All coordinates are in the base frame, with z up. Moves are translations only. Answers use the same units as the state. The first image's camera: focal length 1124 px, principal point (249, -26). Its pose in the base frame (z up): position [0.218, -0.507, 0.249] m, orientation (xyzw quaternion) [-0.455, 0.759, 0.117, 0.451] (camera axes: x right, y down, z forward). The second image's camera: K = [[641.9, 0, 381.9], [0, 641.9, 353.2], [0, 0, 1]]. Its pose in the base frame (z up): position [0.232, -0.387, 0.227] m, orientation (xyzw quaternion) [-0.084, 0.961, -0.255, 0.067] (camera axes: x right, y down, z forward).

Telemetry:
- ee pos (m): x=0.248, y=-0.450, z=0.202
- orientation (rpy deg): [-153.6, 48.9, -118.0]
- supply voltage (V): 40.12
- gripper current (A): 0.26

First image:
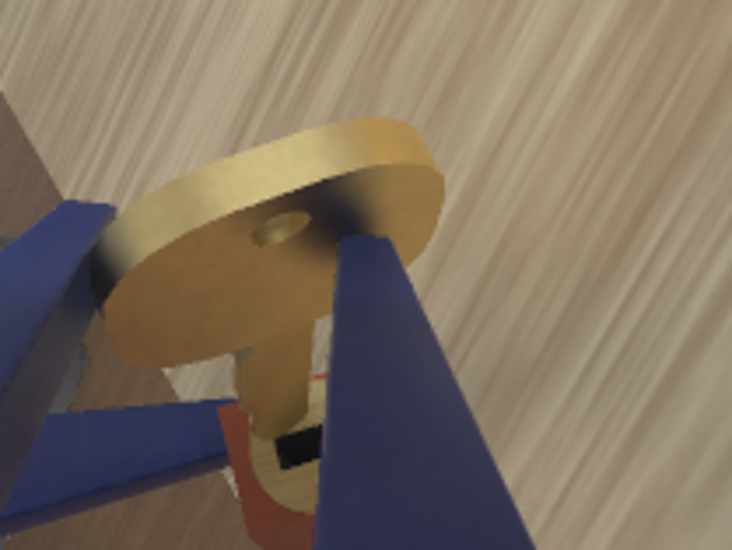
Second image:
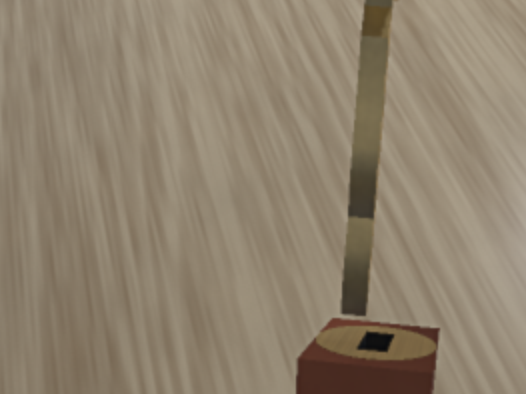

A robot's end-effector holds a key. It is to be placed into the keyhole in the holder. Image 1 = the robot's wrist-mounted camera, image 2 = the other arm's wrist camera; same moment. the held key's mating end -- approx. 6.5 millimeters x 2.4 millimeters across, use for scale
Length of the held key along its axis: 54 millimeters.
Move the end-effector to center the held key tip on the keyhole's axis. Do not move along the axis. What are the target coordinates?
x=0.246, y=-0.452, z=0.200
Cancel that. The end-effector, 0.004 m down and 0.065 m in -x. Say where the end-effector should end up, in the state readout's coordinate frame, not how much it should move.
x=0.183, y=-0.450, z=0.198
